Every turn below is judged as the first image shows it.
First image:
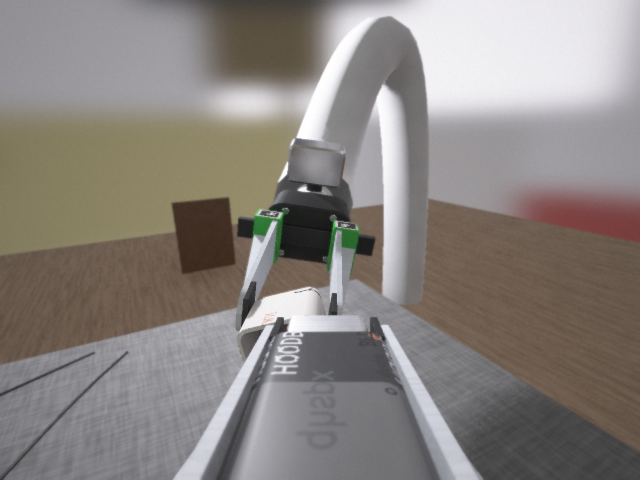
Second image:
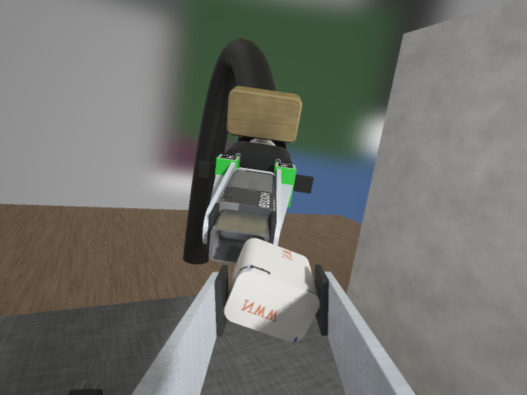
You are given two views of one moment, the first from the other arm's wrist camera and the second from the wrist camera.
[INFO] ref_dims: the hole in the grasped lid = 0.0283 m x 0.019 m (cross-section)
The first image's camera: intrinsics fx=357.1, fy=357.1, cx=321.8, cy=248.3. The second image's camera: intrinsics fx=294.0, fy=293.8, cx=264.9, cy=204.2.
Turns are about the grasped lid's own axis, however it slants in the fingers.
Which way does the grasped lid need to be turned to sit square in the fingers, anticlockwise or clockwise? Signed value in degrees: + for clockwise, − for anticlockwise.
23
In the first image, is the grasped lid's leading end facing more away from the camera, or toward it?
Toward
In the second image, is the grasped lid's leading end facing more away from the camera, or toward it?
Away
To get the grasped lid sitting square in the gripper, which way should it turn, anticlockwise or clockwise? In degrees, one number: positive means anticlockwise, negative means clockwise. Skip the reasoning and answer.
-23
